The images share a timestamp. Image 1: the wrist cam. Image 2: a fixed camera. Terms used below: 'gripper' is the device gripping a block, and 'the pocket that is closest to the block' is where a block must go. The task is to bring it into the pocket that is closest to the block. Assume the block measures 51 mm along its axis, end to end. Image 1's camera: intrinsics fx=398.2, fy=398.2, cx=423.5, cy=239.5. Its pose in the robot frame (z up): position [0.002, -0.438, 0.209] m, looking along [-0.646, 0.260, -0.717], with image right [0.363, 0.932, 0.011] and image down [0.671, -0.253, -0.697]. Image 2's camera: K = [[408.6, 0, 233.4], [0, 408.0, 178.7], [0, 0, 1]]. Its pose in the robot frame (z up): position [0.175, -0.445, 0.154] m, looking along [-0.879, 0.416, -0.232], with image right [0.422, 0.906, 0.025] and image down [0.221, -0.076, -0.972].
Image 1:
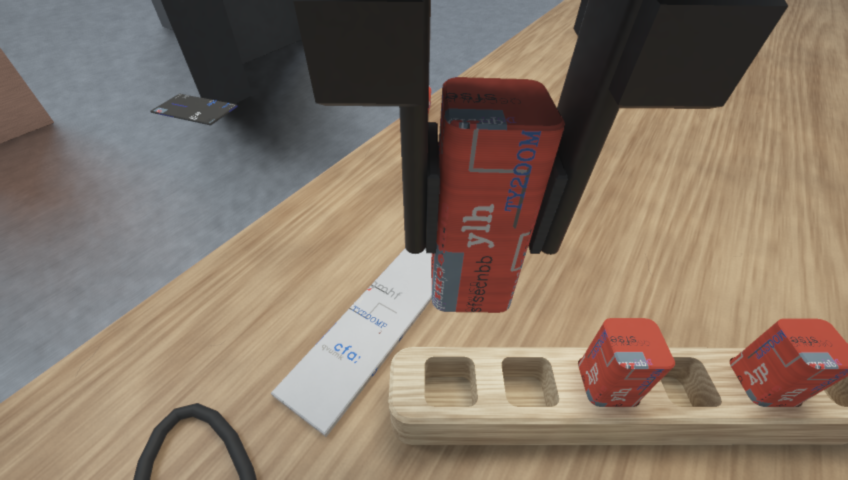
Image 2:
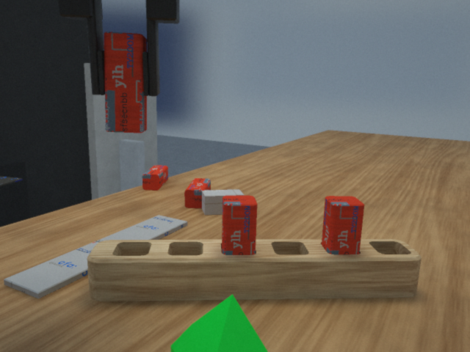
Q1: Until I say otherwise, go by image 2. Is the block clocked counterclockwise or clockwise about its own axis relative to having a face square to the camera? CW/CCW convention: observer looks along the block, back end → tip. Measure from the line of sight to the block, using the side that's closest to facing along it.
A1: Clockwise
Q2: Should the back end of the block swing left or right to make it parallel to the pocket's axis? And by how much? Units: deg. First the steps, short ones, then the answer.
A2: Tip at x=126, y=131
50 mm back along its center line: x=126, y=36
If it were straight, that would be at x=123, y=35
The difference has a component of 2.7 px right
At about 1.97 px/mm, that's 2.7 / 1.97 = 1.4 mm
Its back end leans asin(1.4 / 50) = 2° that way, so its tip points left
Final answer: 2° left
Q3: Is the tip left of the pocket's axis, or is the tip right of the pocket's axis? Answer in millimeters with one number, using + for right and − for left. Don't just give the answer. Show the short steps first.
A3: Tip at x=126, y=131, pocket at x=132, y=248
Gap along the axis ≈ 72.6 mm
Pushed straight in, it lands at x=131, y=252
Its miss has a component of 1.5 px left
Scale that way ≈ 1.72 px/mm
Offset = 1.5 / 1.72 = 0.9 mm
Final answer: -0.9
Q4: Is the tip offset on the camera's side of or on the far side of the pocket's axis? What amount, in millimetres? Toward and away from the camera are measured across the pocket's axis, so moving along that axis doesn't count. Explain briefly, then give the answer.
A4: Image 2: tip at x=126, y=131, pocket at x=132, y=248
Image 1: tip at x=468, y=282, pocket at x=450, y=380
Let g be the gap along the axis, d the offset away from image 2's camera, and s the offset to the right in image 2
s ≈ -0.8 mm
In image 2 it looks 64.5 mm out along the axis: 0.92 g + 0.39 d = 64.5
In image 1 it looks 25.0 mm out along the axis: 0.42 g + 0.85 d + 0.32 s = 25.0
Solving: g = 72.8 mm, d = -6.2 mm
Final answer: 6.2 mm to the camera's side
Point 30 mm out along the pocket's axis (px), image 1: x=455, y=343
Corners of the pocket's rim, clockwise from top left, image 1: x=424, y=356, x=474, y=356, x=478, y=406, x=424, y=406
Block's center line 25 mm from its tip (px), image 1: x=481, y=210
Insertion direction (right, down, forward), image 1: [-0.01, 0.70, 0.72]
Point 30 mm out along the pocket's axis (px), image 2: x=130, y=201
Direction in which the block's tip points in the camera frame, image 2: [-0.04, 0.98, 0.20]
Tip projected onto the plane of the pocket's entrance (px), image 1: x=452, y=396
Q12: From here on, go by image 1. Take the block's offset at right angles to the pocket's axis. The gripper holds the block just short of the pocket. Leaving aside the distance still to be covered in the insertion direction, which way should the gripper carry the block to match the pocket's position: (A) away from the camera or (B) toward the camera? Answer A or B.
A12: A
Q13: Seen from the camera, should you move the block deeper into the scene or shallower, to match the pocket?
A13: Deeper
